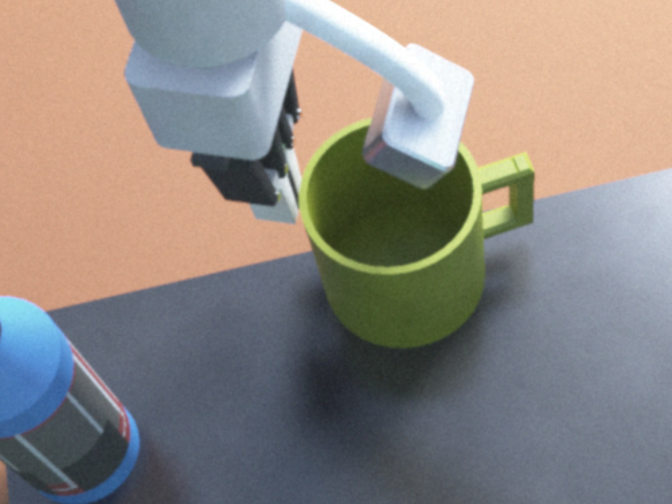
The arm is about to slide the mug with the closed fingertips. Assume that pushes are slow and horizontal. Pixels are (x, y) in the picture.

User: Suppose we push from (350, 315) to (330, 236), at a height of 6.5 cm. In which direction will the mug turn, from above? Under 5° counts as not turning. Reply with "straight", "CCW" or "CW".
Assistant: CW
